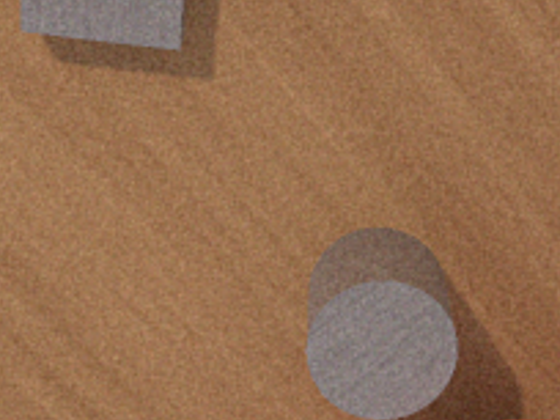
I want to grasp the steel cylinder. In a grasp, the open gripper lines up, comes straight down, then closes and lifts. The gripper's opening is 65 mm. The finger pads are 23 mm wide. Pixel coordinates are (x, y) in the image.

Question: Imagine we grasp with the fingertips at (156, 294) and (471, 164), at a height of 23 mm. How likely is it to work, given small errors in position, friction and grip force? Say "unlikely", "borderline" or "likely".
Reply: unlikely
